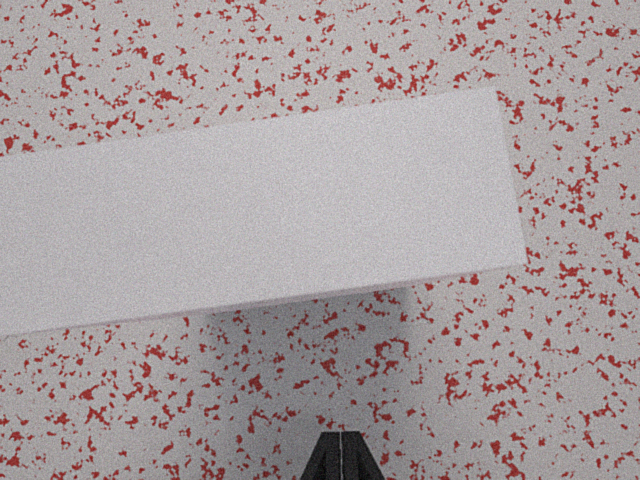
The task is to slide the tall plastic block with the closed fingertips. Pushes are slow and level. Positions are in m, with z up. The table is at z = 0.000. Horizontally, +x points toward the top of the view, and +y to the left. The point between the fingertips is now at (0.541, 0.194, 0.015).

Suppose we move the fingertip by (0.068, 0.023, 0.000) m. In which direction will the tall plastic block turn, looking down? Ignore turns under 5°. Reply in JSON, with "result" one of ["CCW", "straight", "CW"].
{"result": "CW"}
